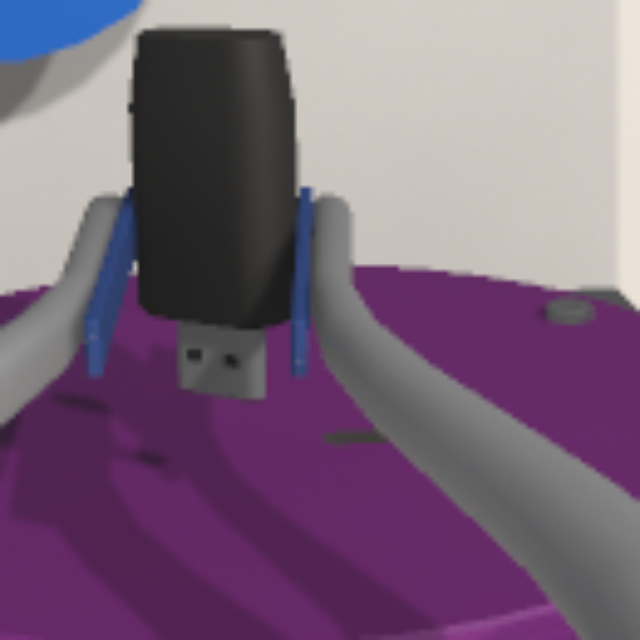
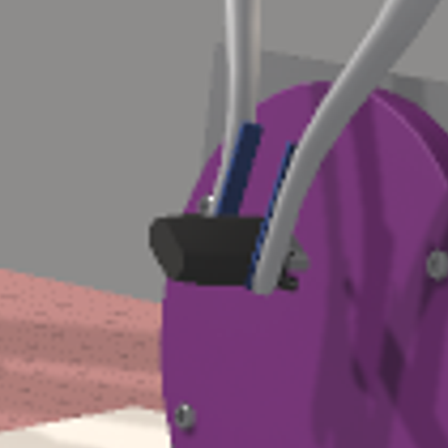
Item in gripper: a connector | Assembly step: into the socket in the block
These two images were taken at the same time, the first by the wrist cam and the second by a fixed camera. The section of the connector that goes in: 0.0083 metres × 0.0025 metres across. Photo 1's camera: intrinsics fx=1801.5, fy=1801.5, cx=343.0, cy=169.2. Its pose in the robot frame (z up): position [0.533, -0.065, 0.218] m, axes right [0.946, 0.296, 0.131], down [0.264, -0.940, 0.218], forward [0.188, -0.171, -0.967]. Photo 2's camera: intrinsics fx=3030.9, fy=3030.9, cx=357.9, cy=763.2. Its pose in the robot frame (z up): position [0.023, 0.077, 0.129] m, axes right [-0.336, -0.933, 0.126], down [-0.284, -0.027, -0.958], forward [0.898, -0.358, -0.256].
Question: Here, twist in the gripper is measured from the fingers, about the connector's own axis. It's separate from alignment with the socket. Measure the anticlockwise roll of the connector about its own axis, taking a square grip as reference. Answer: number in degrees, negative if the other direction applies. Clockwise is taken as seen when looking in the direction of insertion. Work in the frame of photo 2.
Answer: -30
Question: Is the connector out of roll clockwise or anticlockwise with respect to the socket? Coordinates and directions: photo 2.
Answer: clockwise
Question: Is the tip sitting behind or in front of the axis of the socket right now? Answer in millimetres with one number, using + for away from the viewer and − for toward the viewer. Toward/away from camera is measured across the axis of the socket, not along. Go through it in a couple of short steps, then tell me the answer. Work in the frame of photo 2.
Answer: Photo 2: tip at x=299, y=252, socket at x=284, y=281
Photo 1: tip at x=222, y=392, socket at x=371, y=436
Let g be the gap along the axis, d the offset away from photo 2's camera, and s the offset downward in photo 2
s ≈ -5.5 mm
In photo 2 it looks -2.7 mm out along the axis: 0.8 g + 0.61 d = -2.7
In photo 1 it looks -12.4 mm across the axis (right is positive): 0.96 d - 0.27 s = -12.4
Solving: g = 7.7 mm, d = -14.5 mm
Answer: -14.5
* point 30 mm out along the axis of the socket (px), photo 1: x=367, y=107
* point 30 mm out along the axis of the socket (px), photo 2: x=154, y=275
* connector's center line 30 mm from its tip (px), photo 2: x=167, y=248
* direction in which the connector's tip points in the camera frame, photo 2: [0.78, -0.08, 0.62]
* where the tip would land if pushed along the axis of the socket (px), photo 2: x=332, y=253
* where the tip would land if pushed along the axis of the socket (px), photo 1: x=225, y=477
